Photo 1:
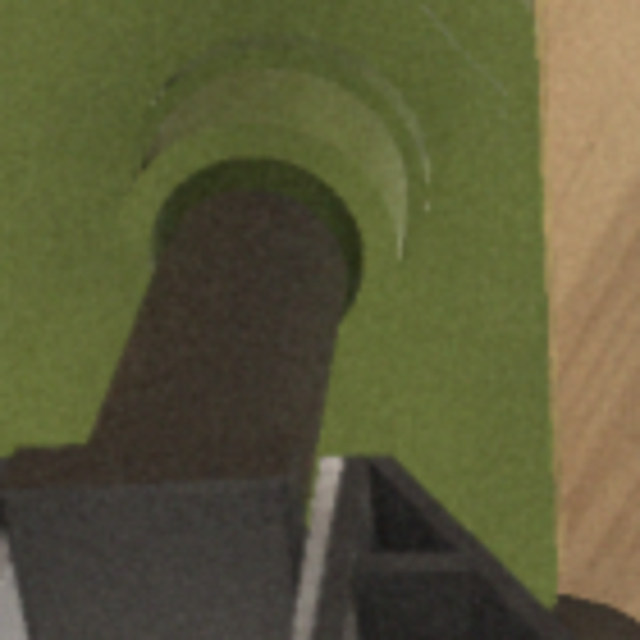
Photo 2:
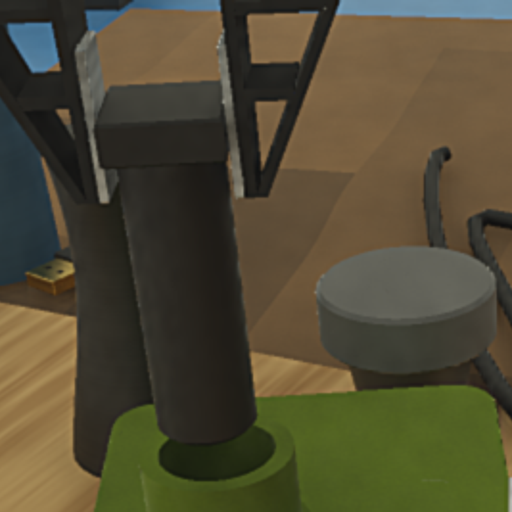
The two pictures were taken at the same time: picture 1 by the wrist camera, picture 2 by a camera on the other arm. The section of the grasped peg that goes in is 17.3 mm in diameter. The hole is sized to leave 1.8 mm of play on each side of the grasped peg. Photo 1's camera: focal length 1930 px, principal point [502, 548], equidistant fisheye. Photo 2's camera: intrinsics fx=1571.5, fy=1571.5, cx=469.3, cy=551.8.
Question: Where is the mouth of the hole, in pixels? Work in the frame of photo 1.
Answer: [255, 258]

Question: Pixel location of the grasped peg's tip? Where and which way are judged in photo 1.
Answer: [254, 271]

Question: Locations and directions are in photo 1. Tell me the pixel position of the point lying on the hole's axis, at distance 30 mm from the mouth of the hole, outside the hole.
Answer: [215, 402]

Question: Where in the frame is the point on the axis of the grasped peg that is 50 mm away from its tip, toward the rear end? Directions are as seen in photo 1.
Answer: [174, 556]

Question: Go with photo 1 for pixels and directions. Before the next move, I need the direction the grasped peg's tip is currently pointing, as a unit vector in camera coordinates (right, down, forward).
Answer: [0.00, -0.52, 0.85]

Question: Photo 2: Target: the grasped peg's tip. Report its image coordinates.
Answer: [208, 424]

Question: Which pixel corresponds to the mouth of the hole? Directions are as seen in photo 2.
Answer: [217, 450]

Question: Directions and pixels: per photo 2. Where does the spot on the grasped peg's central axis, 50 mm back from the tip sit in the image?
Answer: [169, 146]

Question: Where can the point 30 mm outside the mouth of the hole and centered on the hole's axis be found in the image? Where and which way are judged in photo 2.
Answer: [195, 295]

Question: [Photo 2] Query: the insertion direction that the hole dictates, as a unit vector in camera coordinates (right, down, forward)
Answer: [0.03, 0.83, 0.56]

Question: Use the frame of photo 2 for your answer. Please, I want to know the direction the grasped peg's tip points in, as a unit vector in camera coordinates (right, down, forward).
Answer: [0.03, 0.83, 0.56]

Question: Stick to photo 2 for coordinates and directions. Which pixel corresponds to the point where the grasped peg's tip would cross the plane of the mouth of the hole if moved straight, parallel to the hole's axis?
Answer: [212, 454]

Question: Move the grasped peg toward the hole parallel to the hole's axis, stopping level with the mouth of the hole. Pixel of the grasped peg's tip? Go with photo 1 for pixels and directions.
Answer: [261, 245]

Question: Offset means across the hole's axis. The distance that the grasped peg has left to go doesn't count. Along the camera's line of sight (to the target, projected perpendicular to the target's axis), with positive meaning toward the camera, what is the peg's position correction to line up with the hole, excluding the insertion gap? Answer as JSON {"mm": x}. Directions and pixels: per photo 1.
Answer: {"mm": -1.5}

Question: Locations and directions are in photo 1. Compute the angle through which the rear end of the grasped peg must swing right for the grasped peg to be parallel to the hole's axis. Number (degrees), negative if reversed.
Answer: 0
